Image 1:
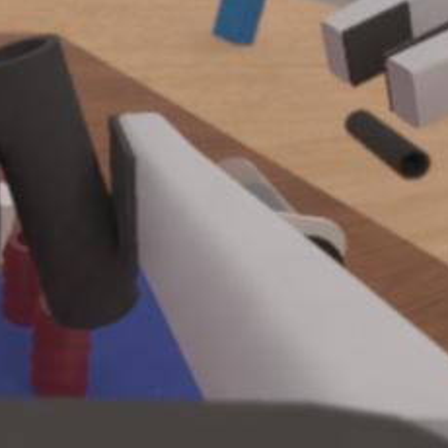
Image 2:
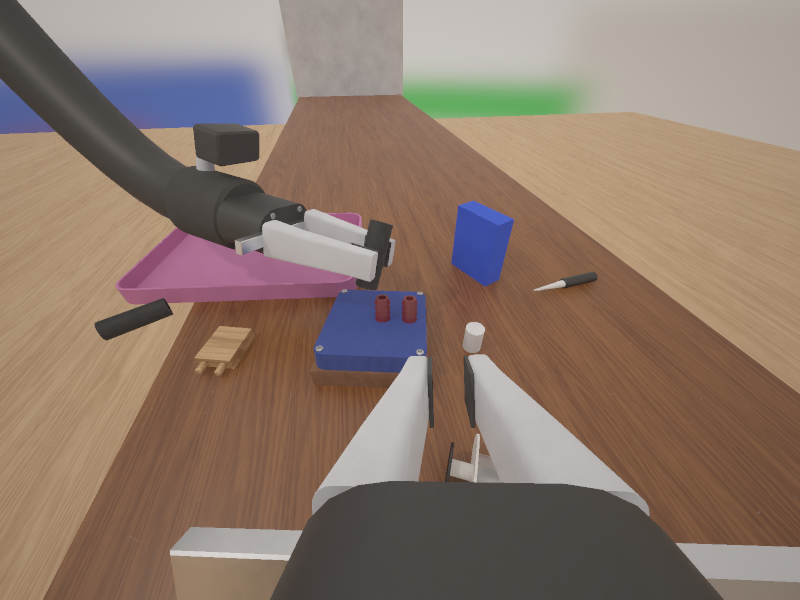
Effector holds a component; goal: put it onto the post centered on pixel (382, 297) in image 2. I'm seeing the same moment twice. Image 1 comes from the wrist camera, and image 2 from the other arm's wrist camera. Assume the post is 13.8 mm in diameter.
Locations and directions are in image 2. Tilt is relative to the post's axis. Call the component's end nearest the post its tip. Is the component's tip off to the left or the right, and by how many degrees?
The left, 16°

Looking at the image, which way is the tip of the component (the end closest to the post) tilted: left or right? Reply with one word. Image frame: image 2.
left

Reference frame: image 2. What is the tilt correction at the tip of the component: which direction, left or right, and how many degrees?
Right, 16°

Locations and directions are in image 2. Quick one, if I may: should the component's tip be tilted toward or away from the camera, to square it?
Away

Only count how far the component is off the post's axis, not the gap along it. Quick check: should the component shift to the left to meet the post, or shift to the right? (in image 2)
It should shift to the right.

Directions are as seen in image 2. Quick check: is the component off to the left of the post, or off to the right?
It's off to the left.
